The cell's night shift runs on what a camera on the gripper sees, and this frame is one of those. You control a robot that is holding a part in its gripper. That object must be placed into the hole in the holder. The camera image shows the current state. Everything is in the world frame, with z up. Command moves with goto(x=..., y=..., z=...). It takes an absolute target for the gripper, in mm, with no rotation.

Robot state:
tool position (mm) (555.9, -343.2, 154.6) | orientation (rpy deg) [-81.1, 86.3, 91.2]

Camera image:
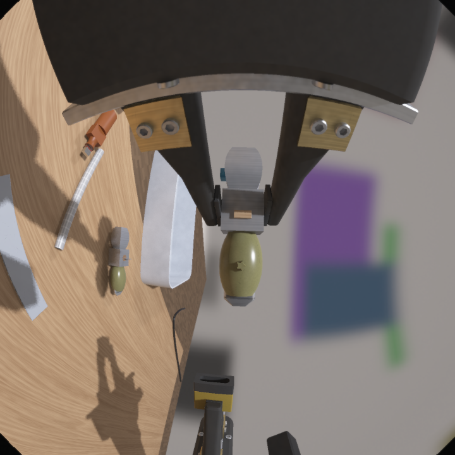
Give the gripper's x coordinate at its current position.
555.9
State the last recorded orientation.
[-81.1, 86.3, 91.2]
